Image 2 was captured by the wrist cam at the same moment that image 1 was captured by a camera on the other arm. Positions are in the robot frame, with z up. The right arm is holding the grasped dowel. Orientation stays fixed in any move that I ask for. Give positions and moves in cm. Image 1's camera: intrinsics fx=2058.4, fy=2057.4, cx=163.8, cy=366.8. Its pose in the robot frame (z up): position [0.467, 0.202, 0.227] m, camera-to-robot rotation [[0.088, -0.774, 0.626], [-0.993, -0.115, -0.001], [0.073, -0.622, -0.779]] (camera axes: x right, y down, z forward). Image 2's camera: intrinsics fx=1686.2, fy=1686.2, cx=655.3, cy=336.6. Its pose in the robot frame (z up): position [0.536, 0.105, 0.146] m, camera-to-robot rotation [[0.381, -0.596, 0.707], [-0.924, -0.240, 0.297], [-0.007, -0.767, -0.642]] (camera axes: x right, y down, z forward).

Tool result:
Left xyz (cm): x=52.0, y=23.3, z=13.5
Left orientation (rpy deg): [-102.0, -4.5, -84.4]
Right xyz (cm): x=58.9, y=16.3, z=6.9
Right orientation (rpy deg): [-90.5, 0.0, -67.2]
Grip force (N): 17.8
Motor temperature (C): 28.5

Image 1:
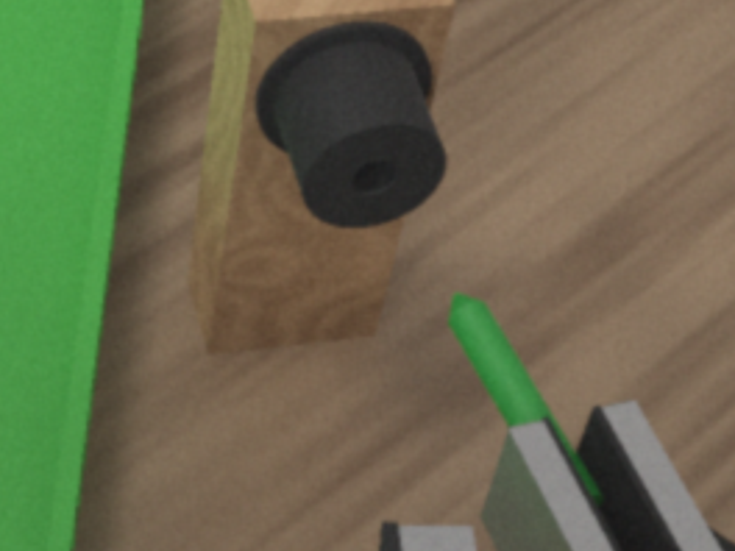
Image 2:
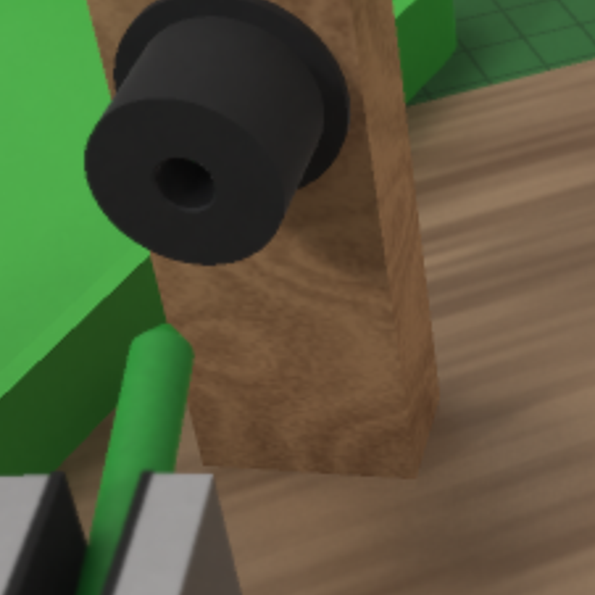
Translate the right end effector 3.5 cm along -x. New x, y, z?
x=55.4, y=16.3, z=6.9

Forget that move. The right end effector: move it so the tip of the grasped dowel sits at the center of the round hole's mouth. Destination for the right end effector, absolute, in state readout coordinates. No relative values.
x=60.4, y=17.2, z=6.9
